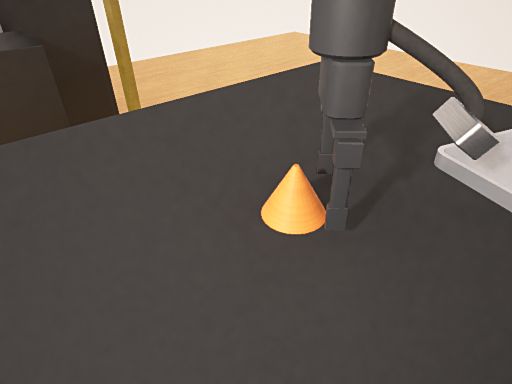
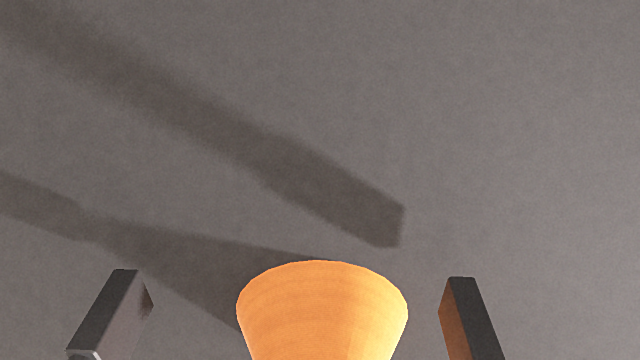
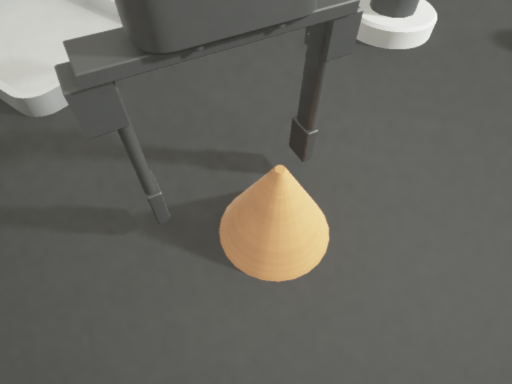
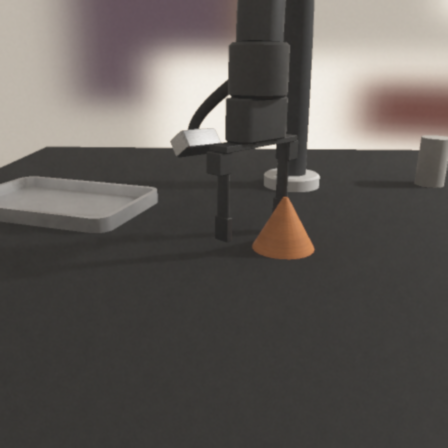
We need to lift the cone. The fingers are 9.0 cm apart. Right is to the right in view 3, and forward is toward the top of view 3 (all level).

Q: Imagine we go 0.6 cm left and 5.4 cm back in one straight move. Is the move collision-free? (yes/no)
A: no
